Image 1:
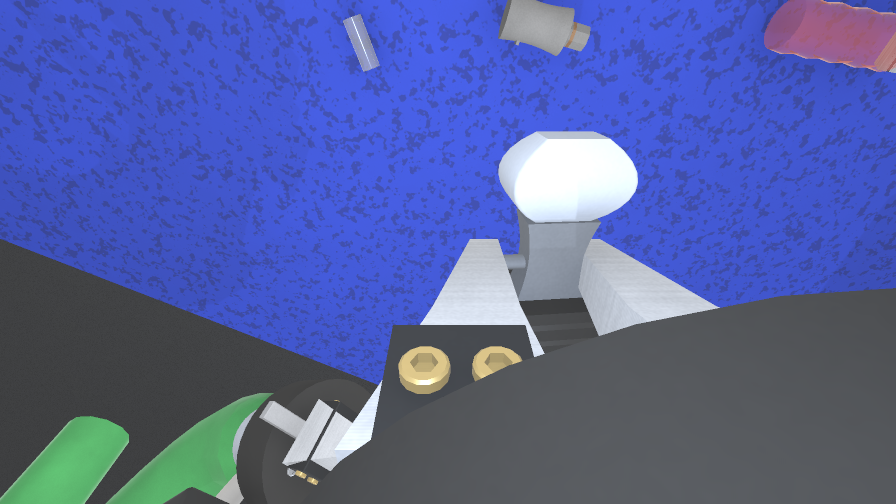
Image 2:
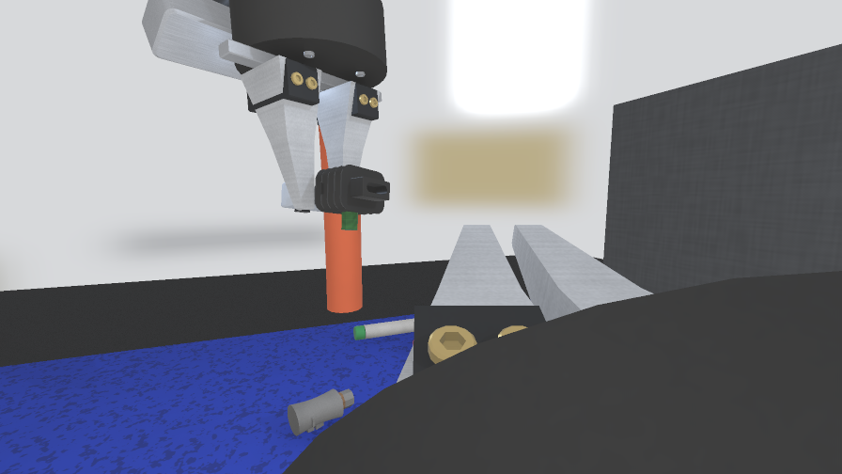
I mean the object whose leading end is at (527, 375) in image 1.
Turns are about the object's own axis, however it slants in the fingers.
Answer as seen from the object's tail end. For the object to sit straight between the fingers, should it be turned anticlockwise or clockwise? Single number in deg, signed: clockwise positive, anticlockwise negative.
7.6
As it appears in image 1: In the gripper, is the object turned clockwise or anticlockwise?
Anticlockwise
